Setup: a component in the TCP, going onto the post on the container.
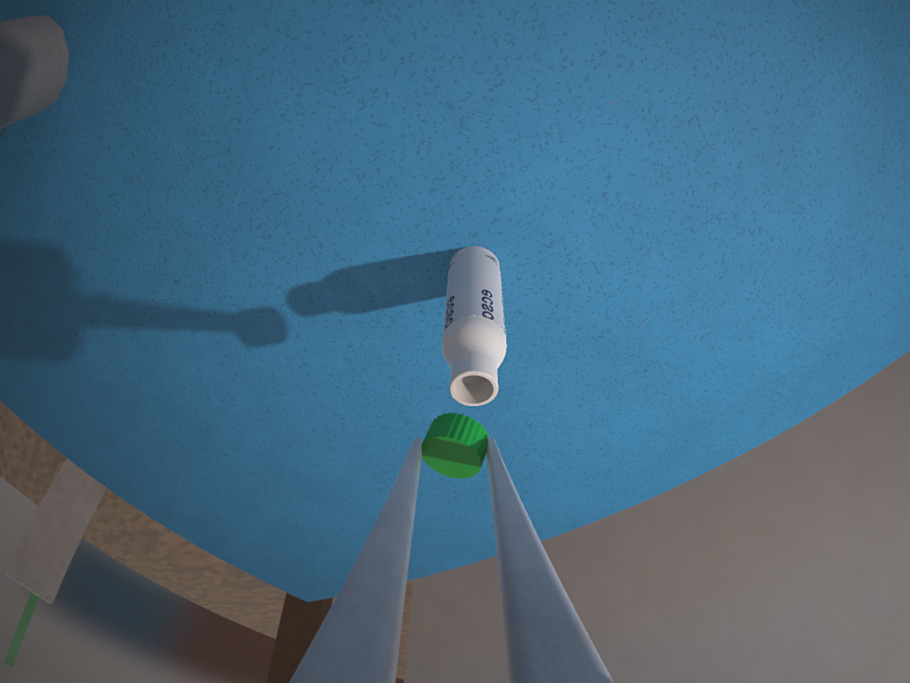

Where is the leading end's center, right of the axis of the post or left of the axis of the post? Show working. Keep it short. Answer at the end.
Leading end at (459, 434), post at (473, 389)
Gap along the axis ≈ 12.8 mm
Pushed straight on, it lands at (460, 409)
Its miss has a component of 12.5 px left
Scale that way ≈ 2.64 px/mm
Offset = 12.5 / 2.64 = 4.7 mm
So: Left
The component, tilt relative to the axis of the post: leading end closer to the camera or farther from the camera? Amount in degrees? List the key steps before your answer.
Leading end at (459, 434)
10 mm back along its center line: (451, 455)
If it were straight, that would be at (459, 456)
The difference has a component of 0.5 px closer to the camera
At about 1.72 px/mm, that's 0.5 / 1.72 = 0.3 mm
Its back end leans asin(0.3 / 10) = 2° that way, so its leading end points farther from the camera
So: Farther, 2°
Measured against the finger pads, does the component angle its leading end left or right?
Right
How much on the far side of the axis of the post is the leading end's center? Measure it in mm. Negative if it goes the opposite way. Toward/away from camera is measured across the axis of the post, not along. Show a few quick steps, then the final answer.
Leading end at (459, 434), post at (473, 389)
Gap along the axis ≈ 12.8 mm
Pushed straight on, it lands at (460, 409)
Its miss has a component of 20.2 px farther from the camera
Scale that way ≈ 1.86 px/mm
Offset = 20.2 / 1.86 = 10.9 mm
So: 10.9
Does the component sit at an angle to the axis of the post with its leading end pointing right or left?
Right
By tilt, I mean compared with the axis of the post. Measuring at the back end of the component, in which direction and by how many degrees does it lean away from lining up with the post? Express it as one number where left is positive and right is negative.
+15°
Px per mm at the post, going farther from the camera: 1.9
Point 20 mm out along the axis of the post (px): (473, 430)
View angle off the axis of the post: 44°
